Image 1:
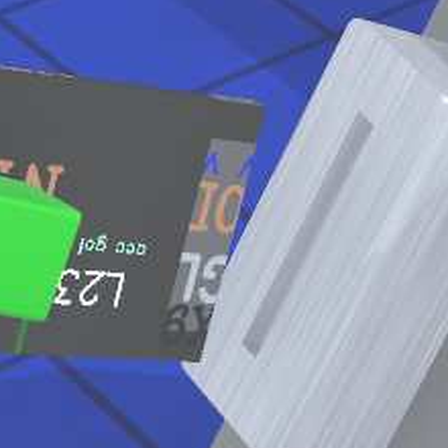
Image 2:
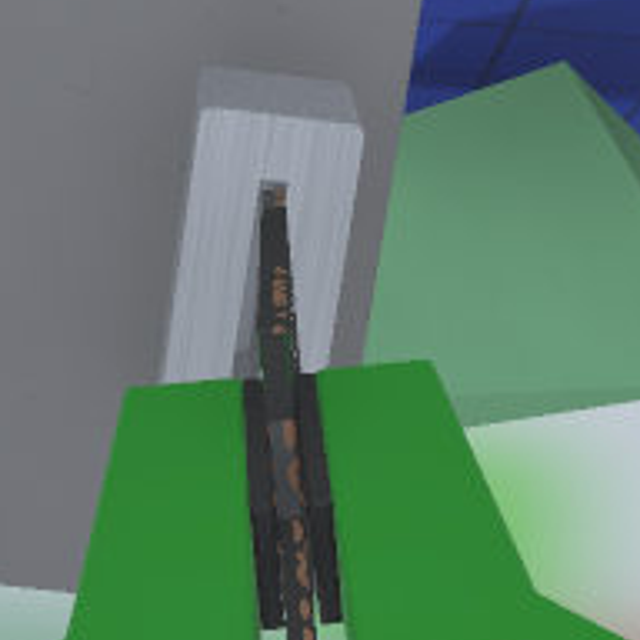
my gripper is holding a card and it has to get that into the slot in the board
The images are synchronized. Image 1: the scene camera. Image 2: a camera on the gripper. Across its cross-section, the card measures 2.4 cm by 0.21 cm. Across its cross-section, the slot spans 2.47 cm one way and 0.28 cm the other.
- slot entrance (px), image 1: (306, 235)
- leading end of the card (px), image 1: (227, 232)
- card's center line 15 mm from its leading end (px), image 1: (92, 219)
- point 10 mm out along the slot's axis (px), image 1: (220, 218)
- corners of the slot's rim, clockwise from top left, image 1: (358, 111), (374, 125), (255, 358), (241, 341)
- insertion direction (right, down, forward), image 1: [0.74, 0.16, 0.65]
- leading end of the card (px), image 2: (284, 313)
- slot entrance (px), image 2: (256, 298)
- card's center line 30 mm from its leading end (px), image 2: (287, 477)
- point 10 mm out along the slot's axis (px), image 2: (261, 348)
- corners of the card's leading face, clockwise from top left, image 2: (261, 190), (284, 188), (307, 433), (284, 435)
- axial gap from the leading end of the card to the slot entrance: 6.8 mm
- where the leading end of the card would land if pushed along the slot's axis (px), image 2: (280, 281)
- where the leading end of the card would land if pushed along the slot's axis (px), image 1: (285, 243)

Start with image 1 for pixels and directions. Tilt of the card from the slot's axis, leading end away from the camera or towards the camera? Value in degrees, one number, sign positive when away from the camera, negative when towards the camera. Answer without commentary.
2

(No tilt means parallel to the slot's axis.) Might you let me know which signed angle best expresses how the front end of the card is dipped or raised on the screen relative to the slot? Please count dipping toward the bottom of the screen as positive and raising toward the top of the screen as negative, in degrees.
-5°

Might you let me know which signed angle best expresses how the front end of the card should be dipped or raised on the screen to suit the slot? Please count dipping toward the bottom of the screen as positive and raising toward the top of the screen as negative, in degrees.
+5°

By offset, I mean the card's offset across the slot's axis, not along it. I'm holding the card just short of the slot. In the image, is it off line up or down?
down

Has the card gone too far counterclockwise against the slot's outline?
Yes

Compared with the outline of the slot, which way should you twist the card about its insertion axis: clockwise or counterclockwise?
Twist it clockwise.

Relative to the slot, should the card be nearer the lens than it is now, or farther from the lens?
Nearer

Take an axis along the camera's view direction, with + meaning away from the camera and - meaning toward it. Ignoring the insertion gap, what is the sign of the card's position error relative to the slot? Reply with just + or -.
+

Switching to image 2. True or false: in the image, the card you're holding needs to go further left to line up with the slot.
True

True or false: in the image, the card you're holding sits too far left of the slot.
False
